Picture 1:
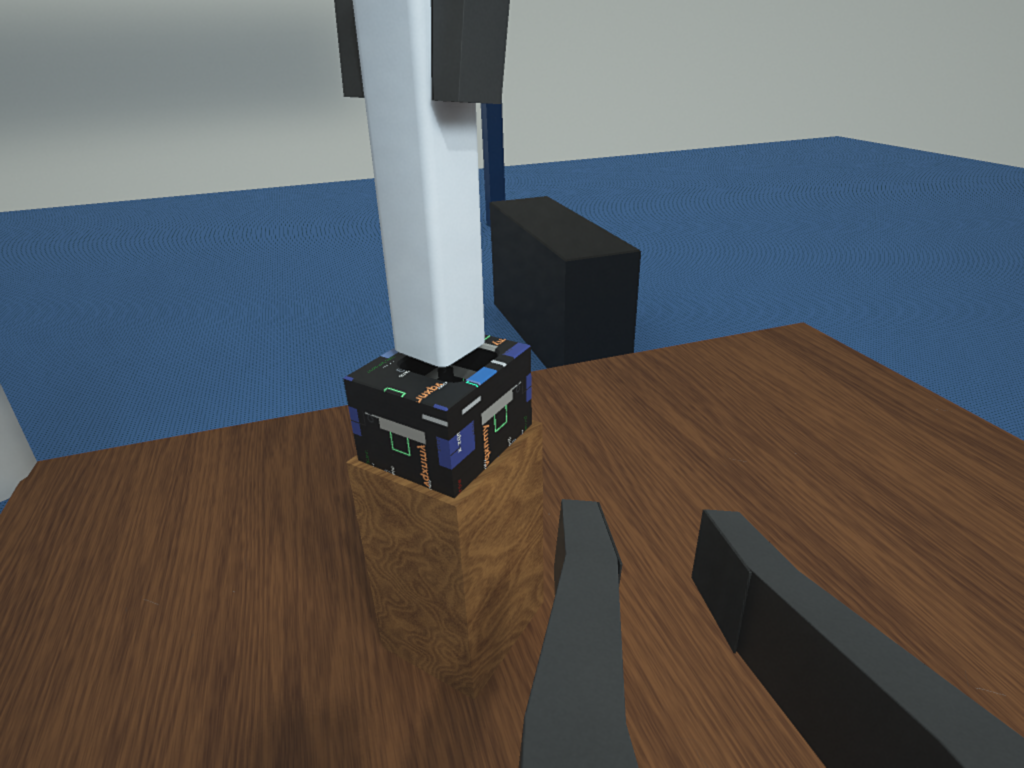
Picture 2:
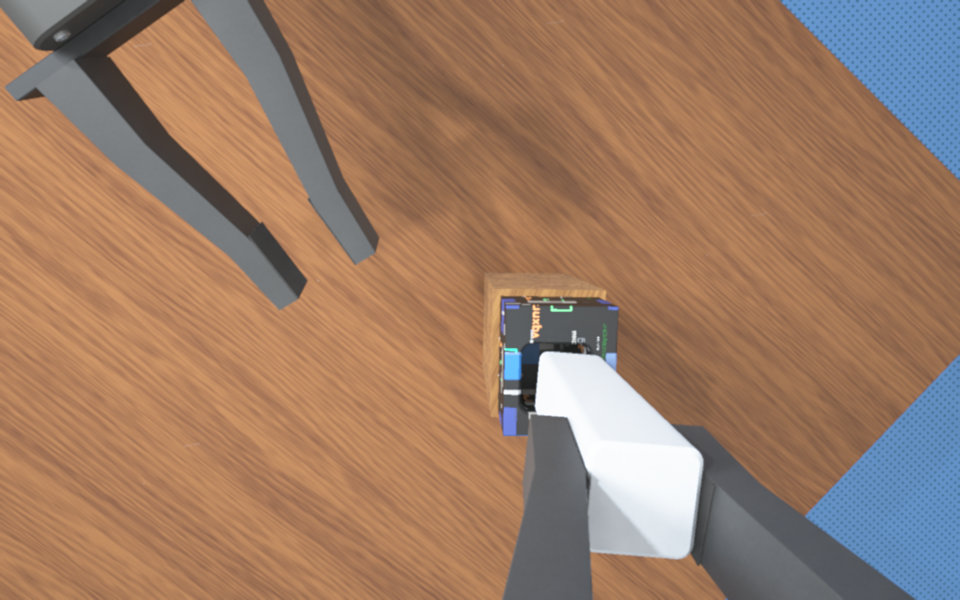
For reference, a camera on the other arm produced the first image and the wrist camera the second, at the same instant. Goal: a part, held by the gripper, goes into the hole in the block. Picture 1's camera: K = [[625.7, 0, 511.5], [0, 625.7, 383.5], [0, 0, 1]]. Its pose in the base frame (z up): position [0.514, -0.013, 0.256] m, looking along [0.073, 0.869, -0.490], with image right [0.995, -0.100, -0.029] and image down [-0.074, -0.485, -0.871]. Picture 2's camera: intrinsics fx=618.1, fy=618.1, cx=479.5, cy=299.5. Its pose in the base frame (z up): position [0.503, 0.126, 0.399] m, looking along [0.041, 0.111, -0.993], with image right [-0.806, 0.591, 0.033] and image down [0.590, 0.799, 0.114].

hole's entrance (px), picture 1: (449, 358)
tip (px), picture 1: (440, 347)
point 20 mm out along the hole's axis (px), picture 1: (444, 308)
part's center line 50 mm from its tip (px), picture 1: (430, 217)
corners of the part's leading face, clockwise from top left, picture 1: (396, 351), (437, 328), (483, 343), (443, 369)
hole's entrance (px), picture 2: (556, 379)
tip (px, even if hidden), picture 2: (569, 384)
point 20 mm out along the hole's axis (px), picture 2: (564, 391)
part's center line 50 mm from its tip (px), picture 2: (590, 418)
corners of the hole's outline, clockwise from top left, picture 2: (521, 343), (592, 344), (589, 413), (519, 413)
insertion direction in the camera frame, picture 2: [-0.03, -0.11, 0.99]
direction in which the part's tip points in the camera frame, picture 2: [0.00, -0.09, 1.00]
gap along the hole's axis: 3 mm
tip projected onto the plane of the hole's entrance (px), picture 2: (567, 382)
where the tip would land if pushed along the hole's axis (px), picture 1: (441, 353)

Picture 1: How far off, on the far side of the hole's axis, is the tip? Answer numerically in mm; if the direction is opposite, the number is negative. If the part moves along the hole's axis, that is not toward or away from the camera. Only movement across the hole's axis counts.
4

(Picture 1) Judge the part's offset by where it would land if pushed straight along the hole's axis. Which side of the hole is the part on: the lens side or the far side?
the far side

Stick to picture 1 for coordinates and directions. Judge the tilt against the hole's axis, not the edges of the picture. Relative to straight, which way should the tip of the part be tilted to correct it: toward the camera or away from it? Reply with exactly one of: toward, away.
toward

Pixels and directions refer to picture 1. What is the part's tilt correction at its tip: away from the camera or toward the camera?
The tip needs 2° toward the camera.

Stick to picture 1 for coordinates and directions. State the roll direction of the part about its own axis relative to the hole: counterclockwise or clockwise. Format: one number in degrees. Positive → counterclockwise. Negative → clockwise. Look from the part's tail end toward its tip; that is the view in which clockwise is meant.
-4

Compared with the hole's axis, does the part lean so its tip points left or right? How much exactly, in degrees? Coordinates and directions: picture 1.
left, 1 degree
